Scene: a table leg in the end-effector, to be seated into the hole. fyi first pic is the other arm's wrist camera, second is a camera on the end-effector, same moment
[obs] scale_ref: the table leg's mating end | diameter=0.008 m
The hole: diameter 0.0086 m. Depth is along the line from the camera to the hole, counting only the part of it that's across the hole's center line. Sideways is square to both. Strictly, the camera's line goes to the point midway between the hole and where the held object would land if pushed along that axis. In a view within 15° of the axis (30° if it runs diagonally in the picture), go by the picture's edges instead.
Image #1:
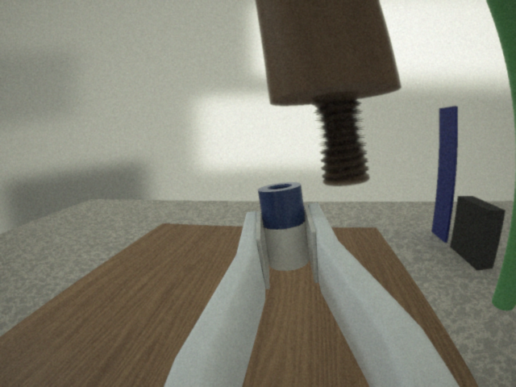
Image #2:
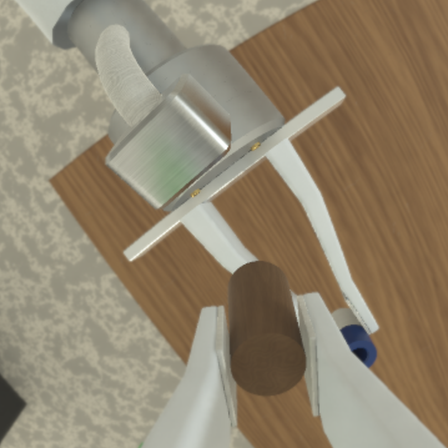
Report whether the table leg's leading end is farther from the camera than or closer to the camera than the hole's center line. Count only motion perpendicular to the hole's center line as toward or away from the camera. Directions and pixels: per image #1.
Closer
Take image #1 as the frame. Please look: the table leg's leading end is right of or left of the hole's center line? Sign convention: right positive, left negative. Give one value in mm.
+15.5
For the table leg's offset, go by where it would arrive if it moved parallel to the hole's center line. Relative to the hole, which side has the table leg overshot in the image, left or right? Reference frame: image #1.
Right
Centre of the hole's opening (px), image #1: (279, 186)
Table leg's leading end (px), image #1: (346, 181)
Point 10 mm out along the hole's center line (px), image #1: (275, 161)
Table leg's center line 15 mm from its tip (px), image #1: (334, 88)
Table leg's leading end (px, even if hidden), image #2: (256, 274)
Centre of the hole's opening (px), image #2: (358, 356)
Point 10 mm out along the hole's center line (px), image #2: (364, 369)
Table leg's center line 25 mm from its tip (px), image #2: (260, 304)
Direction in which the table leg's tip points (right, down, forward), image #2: [0.02, -0.37, 0.93]
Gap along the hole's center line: 10.8 mm
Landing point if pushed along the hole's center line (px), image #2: (254, 264)
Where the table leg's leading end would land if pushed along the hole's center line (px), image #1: (350, 243)
